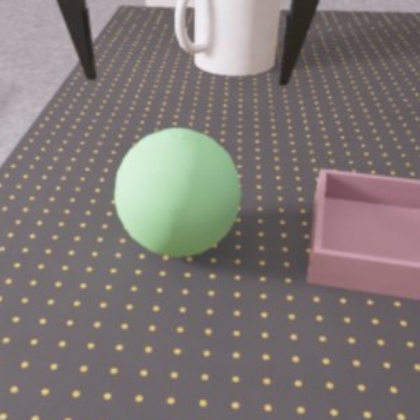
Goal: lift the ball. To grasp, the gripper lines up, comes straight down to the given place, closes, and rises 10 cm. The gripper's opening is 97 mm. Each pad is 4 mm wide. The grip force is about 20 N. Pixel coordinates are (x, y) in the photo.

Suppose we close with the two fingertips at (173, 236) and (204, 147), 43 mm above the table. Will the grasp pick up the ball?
Yes
